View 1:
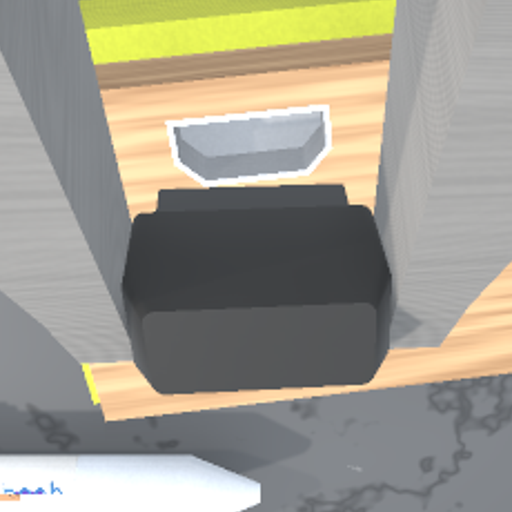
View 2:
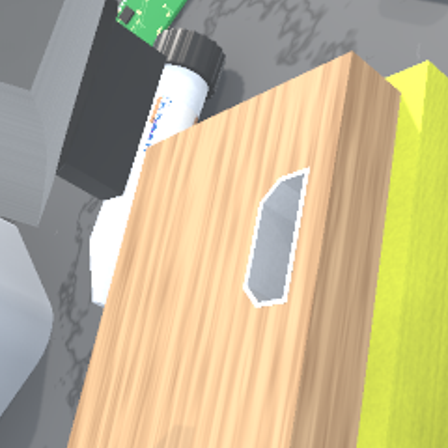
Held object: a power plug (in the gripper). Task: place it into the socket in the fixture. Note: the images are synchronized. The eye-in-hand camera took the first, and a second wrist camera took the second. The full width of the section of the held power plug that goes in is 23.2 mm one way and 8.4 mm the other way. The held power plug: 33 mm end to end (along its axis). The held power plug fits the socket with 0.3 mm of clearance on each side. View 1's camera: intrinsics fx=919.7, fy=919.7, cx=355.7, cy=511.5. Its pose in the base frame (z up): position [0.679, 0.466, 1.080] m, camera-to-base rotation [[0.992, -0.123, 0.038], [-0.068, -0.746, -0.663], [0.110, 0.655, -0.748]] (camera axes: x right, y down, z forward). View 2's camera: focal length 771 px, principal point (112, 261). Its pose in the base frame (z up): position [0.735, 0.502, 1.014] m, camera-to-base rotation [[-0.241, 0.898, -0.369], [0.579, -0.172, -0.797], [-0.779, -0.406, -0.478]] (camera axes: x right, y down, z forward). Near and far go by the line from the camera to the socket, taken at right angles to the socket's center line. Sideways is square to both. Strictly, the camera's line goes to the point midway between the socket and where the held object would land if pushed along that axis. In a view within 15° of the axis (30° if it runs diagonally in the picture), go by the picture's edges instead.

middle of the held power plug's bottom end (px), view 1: (254, 217)
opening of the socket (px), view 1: (252, 147)
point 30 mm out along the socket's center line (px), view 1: (257, 226)
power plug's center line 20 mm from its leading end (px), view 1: (258, 291)
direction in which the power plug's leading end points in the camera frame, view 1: [-0.11, -0.65, 0.75]
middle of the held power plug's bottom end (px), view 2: (129, 131)
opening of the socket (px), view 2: (274, 238)
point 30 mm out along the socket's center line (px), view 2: (143, 157)
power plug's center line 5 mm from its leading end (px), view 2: (103, 115)
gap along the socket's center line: 0.036 m
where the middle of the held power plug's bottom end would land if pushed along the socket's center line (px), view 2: (290, 233)
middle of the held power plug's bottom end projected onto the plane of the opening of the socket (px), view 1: (248, 123)
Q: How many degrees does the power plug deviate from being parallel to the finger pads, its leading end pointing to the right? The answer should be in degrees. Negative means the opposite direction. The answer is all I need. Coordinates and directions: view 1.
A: 0.0
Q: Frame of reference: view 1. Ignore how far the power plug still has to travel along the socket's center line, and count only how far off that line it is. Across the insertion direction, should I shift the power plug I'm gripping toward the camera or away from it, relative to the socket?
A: I should shift it away from the camera.
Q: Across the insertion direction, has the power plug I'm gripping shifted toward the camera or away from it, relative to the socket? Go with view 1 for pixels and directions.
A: It has shifted toward the camera.
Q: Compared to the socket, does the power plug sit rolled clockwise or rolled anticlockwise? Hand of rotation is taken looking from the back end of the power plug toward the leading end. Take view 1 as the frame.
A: clockwise
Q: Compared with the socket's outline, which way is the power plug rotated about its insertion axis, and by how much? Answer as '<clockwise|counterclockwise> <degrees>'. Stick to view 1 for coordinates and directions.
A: clockwise 4.5
